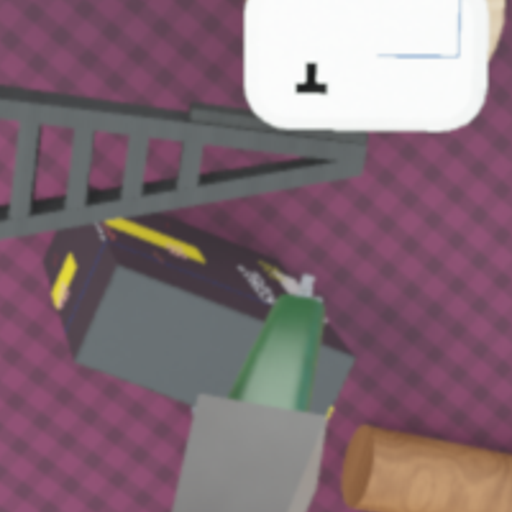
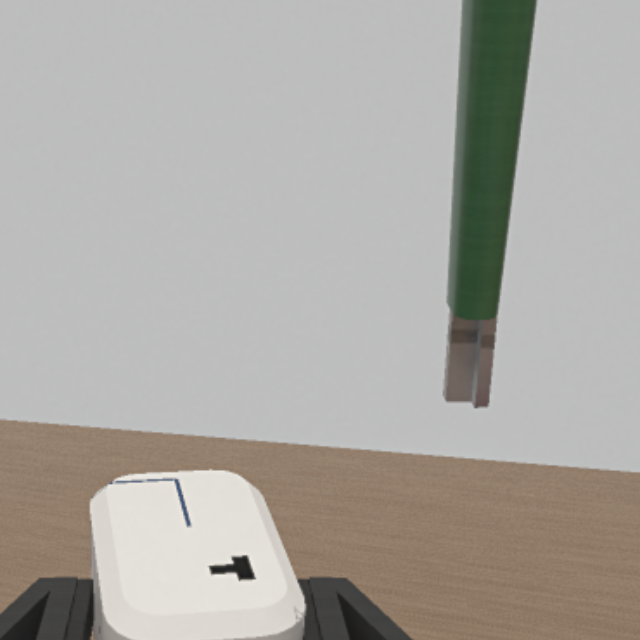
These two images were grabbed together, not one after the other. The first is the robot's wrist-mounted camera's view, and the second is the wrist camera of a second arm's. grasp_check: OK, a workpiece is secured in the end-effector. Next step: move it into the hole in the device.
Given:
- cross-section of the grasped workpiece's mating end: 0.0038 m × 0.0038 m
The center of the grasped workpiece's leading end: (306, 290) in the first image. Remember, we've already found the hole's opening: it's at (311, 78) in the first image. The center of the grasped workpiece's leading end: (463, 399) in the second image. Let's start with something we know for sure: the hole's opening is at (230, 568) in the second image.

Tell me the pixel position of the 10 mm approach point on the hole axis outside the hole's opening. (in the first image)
(305, 94)
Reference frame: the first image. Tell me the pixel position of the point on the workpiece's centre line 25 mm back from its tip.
(285, 355)
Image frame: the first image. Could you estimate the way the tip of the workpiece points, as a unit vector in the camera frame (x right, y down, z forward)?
[0.17, -0.22, 0.96]
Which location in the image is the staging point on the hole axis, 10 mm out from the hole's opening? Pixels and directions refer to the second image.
(234, 479)
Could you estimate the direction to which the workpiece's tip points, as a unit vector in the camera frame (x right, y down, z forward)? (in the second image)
[0.02, 0.91, 0.42]
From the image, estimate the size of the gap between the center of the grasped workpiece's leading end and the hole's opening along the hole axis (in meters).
0.017 m
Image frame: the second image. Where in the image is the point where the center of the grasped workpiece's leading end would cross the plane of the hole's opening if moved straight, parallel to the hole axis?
(443, 550)
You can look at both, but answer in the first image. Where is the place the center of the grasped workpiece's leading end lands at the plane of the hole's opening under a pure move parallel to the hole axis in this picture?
(316, 249)
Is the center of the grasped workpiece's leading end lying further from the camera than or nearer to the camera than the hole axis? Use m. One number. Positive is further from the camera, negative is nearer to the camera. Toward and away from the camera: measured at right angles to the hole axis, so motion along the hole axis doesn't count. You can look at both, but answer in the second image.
+0.008
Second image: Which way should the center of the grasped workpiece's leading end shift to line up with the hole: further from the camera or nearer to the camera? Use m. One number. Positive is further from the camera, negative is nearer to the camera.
-0.008
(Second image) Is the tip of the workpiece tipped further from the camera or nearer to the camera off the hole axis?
further
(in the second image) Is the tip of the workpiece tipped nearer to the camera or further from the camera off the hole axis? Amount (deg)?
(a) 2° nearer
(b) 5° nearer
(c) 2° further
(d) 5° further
c
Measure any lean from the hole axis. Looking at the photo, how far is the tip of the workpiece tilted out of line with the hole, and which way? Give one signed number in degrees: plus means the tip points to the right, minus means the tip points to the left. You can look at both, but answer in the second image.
2°
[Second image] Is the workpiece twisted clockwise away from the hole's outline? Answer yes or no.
Yes
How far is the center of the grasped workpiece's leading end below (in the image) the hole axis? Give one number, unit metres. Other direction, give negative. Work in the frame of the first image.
+0.022
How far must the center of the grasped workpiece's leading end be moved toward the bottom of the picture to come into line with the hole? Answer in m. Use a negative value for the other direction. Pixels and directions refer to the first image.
-0.022
